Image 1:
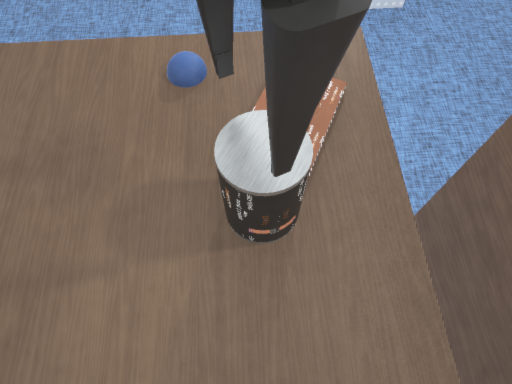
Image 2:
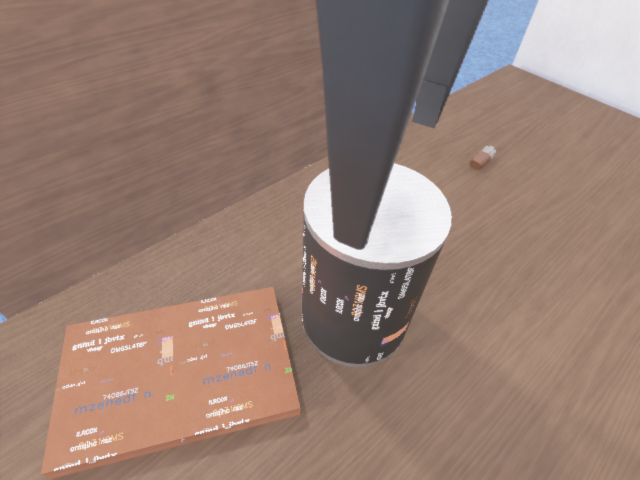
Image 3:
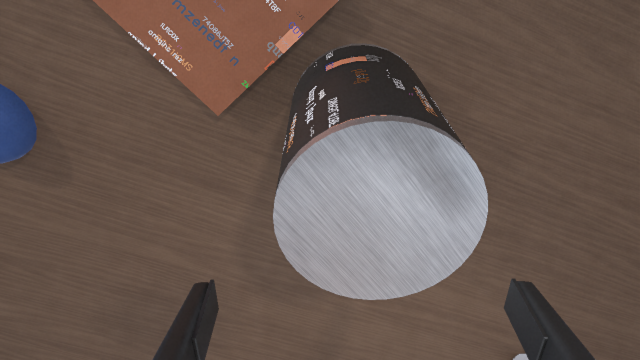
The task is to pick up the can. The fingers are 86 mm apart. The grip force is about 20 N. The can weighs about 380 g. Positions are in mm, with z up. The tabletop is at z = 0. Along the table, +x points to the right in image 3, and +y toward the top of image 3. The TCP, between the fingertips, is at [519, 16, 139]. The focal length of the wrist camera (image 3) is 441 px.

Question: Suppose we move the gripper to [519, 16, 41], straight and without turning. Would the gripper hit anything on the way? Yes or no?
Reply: Yes

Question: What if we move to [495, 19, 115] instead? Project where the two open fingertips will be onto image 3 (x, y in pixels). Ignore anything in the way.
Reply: [158, 236] and [410, 235]

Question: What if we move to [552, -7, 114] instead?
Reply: [325, 294] and [557, 293]

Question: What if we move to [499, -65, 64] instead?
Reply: [225, 306] and [386, 306]

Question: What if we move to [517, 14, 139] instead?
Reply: [209, 300] and [497, 299]
